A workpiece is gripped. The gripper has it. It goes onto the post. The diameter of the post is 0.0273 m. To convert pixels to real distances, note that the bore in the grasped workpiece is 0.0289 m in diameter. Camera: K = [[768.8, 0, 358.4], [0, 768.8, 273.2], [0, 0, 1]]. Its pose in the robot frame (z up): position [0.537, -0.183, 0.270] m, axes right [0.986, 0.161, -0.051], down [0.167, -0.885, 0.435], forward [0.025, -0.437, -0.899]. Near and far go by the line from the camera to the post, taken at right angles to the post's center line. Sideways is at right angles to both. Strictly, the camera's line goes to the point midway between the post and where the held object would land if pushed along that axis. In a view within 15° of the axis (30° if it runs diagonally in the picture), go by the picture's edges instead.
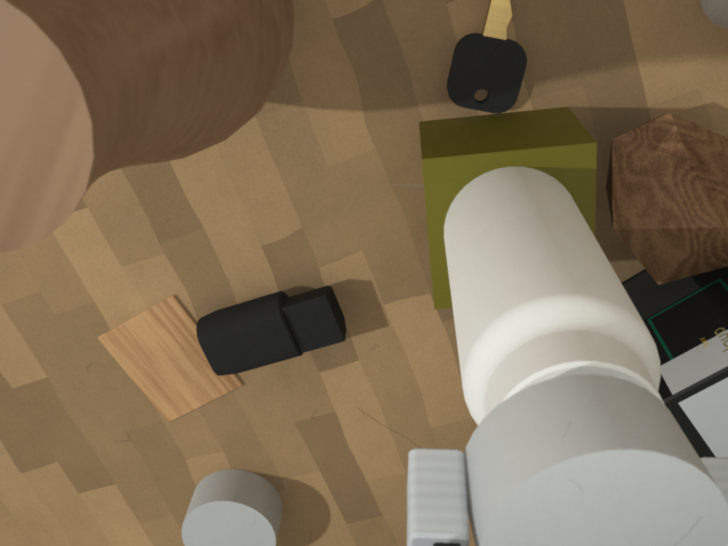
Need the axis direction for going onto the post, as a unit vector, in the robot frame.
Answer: [0.00, 0.00, -1.00]

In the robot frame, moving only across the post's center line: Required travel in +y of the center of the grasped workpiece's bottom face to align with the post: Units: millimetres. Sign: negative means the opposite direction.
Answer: 2.7

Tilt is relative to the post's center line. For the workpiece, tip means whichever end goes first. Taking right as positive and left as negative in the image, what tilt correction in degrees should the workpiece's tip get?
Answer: 3.8°

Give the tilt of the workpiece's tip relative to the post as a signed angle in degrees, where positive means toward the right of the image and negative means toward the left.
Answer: -3.8°

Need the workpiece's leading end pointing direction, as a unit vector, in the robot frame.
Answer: [-0.08, 0.01, -1.00]

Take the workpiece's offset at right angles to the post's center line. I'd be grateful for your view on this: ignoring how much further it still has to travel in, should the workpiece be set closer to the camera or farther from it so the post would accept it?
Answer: closer

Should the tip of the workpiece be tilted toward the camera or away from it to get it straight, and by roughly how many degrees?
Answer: Away from the camera, 2.6°

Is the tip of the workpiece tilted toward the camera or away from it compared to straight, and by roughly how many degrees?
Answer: Toward the camera, 2.6°

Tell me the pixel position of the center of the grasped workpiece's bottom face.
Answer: (570, 464)

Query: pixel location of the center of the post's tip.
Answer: (579, 437)

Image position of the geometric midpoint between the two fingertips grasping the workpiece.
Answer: (572, 474)

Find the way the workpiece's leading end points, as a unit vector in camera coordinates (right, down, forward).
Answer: [-0.03, -0.45, 0.89]

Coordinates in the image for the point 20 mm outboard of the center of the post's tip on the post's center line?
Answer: (610, 533)

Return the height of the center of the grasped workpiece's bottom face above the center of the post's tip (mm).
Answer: 3.3

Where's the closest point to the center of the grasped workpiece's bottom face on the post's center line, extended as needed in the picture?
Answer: (583, 451)

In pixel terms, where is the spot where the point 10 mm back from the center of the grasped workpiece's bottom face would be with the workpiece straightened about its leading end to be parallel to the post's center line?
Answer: (584, 510)

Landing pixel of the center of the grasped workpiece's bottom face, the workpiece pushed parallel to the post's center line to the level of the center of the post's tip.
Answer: (566, 450)
